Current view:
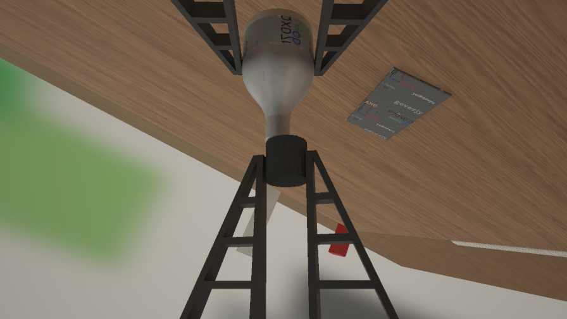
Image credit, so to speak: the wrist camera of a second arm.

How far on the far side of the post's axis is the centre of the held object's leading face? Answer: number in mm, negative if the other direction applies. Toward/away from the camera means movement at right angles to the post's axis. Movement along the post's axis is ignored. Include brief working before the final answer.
Leading end at [286, 143], post at [277, 140]
Gap along the axis ≈ 2.9 mm
Pushed straight on, it lands at [286, 137]
Its miss has a component of 3.7 px closer to the camera
Scale that way ≈ 1.03 px/mm
Offset = 3.7 / 1.03 = 3.6 mm
Answer: -3.6
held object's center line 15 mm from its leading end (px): [286, 178]
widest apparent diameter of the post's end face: 25 px
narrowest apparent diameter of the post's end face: 11 px
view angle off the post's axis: 65 degrees
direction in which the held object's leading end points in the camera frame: [0.00, -0.93, 0.37]
